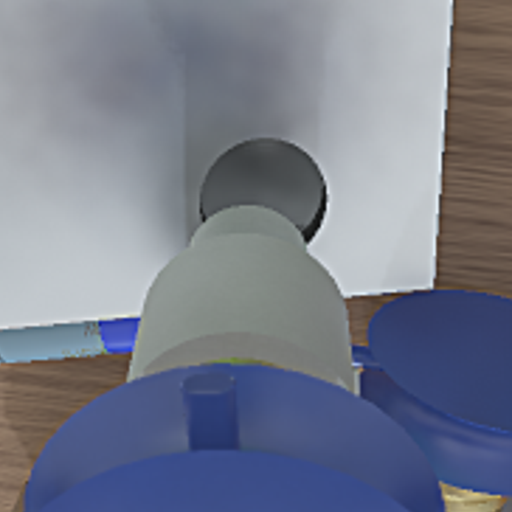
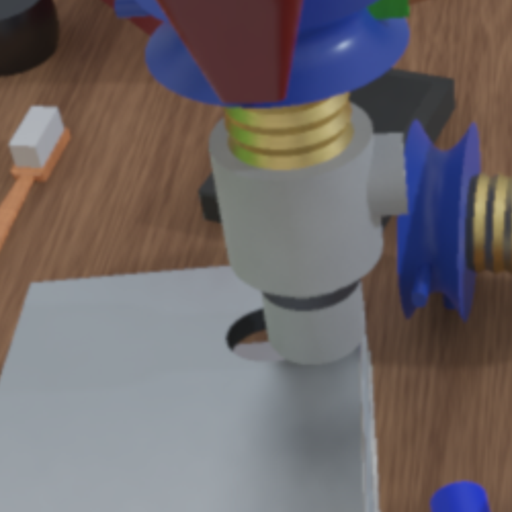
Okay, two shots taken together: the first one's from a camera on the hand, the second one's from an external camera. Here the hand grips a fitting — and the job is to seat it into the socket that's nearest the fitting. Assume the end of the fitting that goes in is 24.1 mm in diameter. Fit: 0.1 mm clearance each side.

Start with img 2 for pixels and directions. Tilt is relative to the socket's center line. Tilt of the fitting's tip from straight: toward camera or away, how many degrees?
Away, 5°
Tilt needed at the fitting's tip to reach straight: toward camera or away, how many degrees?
Toward, 5°
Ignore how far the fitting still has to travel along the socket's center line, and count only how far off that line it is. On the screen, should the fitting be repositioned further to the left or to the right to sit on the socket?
It should be repositioned further to the left.
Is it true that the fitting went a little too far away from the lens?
No
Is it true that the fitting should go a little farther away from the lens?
Yes
